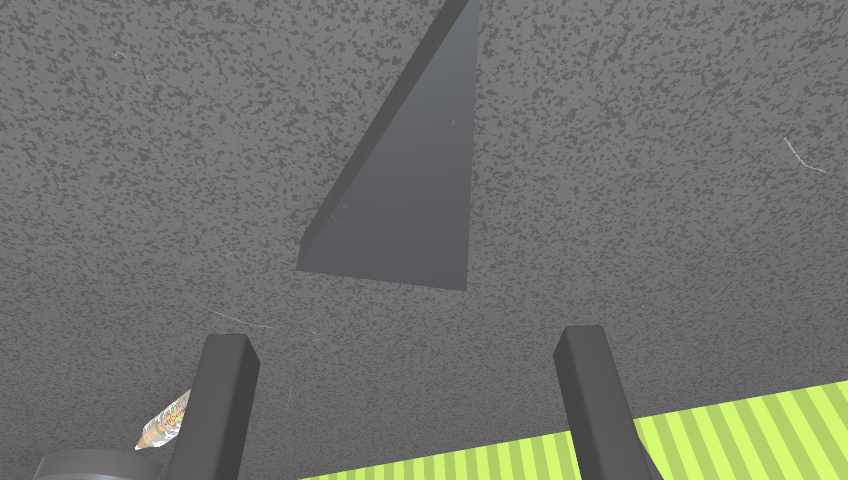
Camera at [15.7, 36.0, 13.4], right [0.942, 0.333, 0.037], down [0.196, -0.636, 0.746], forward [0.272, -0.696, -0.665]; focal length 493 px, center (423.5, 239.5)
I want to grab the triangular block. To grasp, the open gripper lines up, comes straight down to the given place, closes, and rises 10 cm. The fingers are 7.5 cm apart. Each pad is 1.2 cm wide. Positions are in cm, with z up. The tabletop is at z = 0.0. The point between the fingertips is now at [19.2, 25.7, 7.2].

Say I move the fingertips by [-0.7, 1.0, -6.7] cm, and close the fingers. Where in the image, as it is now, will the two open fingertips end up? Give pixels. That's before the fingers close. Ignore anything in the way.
[276, 141] and [511, 139]

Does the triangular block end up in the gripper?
Yes
